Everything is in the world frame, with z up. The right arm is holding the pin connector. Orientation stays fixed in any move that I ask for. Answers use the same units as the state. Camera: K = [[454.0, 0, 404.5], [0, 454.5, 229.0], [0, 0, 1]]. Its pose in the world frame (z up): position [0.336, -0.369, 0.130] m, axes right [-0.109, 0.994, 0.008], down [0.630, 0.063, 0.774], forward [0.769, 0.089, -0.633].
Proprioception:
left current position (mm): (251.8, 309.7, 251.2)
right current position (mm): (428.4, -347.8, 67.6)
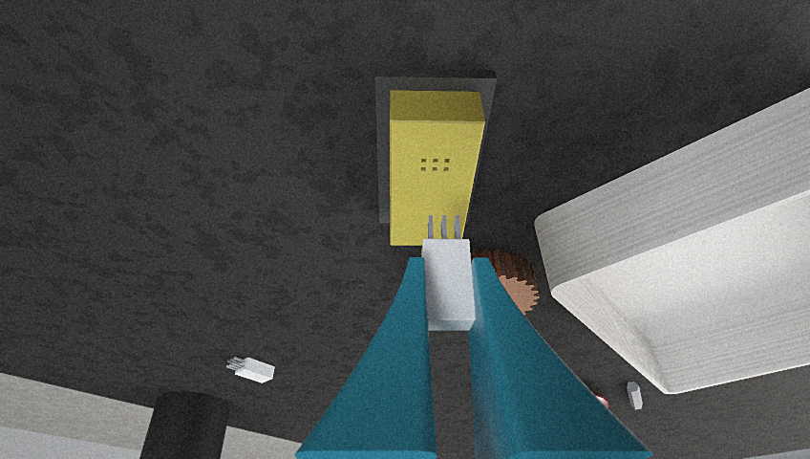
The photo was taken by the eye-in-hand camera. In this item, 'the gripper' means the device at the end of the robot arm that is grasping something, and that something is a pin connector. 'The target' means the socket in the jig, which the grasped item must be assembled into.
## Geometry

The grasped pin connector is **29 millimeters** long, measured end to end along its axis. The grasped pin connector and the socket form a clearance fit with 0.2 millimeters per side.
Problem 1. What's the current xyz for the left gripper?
(251.8, 309.7, 251.2)
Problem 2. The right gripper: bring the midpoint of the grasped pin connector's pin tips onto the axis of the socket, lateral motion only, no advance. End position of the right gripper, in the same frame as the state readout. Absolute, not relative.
(431.3, -348.4, 67.6)
